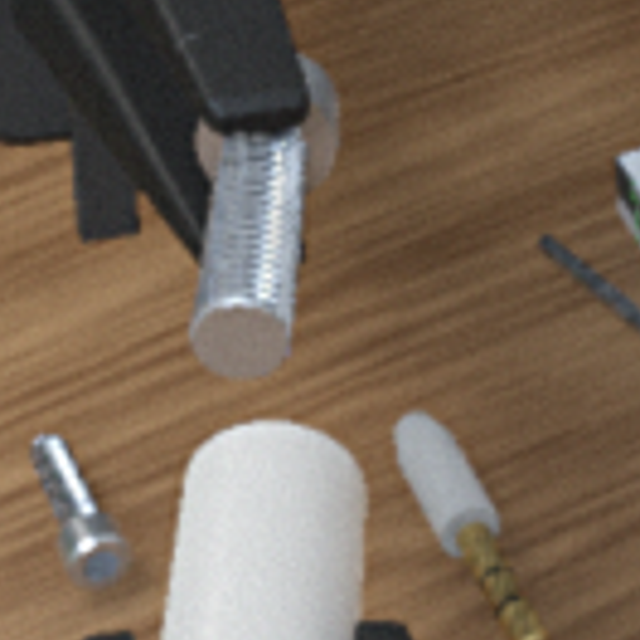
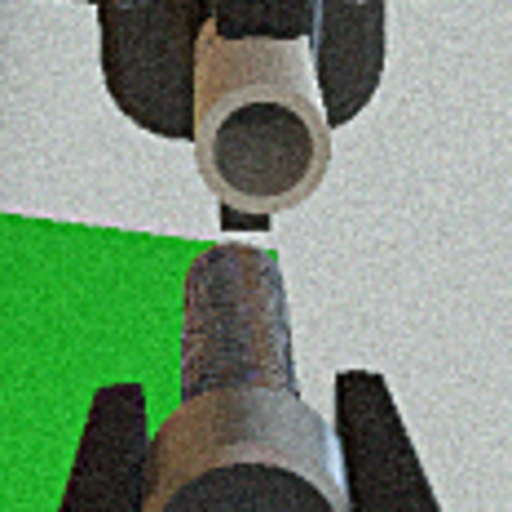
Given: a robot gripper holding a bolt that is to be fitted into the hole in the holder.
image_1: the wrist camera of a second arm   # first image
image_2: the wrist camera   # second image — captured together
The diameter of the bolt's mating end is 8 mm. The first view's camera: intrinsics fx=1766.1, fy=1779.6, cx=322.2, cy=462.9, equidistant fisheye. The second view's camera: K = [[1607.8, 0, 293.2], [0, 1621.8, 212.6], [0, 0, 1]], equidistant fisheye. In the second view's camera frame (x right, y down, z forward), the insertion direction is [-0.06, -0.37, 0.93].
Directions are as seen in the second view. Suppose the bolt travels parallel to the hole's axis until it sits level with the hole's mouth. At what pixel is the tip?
(229, 194)
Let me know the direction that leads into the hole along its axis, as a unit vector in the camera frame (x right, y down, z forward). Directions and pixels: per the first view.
[-0.04, 0.66, -0.75]
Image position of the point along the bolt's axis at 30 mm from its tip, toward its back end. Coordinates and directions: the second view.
(244, 490)
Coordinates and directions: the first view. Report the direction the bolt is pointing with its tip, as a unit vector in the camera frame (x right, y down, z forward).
[-0.04, 0.66, -0.75]
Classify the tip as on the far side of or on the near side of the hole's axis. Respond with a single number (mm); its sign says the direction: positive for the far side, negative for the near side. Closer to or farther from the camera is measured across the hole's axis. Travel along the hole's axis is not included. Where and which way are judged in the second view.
4
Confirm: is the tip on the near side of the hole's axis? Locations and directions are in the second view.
No
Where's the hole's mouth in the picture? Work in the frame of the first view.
(275, 491)
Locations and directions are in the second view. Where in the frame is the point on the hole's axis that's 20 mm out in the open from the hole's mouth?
(273, 237)
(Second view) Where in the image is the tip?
(233, 286)
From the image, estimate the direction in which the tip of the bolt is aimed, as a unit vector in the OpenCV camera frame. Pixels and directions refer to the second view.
[-0.06, -0.37, 0.93]
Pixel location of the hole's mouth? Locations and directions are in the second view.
(263, 150)
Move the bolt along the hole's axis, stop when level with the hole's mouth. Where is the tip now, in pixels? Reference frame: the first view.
(216, 523)
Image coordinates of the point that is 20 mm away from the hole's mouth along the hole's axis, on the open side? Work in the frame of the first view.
(292, 309)
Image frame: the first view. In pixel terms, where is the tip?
(240, 342)
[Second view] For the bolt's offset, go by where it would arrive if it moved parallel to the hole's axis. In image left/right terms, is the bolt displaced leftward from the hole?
Yes
